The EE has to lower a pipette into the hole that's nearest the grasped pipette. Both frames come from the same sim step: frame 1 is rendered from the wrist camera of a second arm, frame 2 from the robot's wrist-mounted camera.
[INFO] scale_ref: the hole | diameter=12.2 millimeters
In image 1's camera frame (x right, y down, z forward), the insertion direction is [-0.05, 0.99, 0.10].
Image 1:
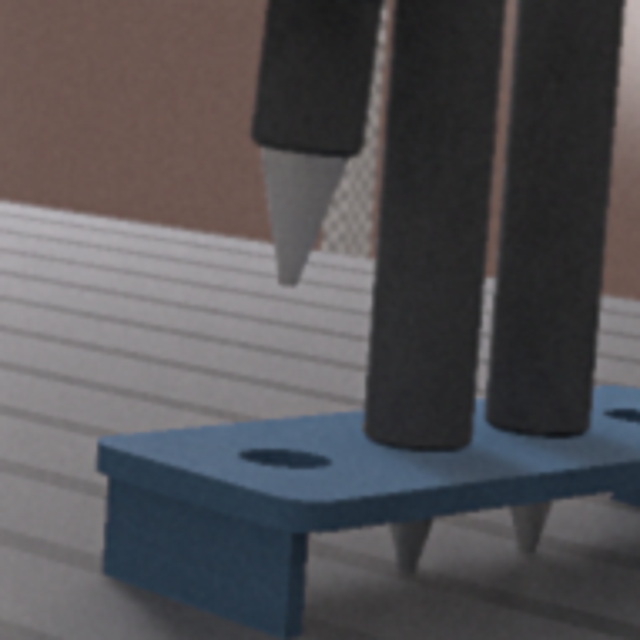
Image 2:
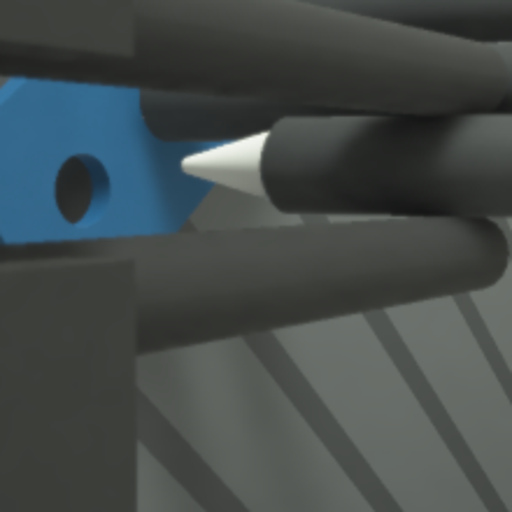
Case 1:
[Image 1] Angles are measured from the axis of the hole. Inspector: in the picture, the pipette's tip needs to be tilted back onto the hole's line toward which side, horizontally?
Right
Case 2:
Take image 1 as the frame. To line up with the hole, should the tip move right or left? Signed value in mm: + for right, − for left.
1.2
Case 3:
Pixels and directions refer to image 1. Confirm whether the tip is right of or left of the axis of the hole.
left
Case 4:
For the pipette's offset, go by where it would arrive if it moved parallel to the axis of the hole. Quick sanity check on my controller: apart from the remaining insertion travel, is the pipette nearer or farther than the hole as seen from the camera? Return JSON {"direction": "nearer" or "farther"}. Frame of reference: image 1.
{"direction": "farther"}
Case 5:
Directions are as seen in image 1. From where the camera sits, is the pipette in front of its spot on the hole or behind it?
behind
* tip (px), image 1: (287, 285)
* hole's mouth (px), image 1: (285, 458)
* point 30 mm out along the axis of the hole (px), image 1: (301, 228)
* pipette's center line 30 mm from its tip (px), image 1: (317, 55)
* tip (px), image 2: (186, 165)
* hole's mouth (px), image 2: (83, 190)
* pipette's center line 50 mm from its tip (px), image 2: (478, 166)
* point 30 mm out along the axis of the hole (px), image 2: (231, 189)
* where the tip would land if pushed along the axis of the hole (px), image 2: (79, 166)
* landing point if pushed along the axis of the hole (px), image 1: (276, 452)
